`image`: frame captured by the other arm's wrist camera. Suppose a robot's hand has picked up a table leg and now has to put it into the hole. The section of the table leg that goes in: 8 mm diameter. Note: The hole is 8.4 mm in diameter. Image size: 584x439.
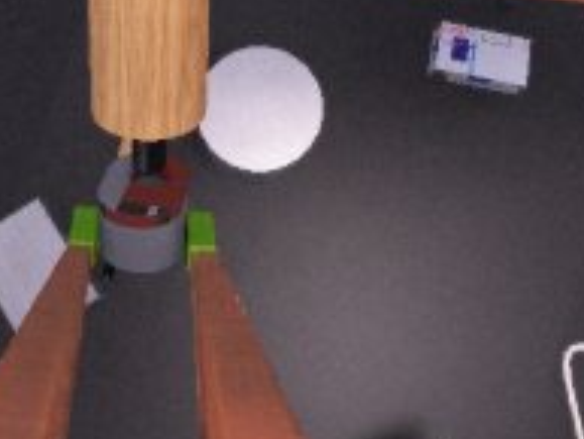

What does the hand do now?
It's lined up and straight, so slide it straight in.

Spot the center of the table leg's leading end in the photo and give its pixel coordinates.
[148, 166]

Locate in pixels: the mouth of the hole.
[149, 174]

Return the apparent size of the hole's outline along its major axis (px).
36

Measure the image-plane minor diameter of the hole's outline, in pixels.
21

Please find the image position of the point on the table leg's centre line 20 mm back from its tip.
[148, 92]

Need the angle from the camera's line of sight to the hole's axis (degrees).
54

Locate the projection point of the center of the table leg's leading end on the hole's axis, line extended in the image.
[149, 166]

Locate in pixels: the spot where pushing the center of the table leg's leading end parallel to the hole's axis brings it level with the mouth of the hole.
[148, 174]
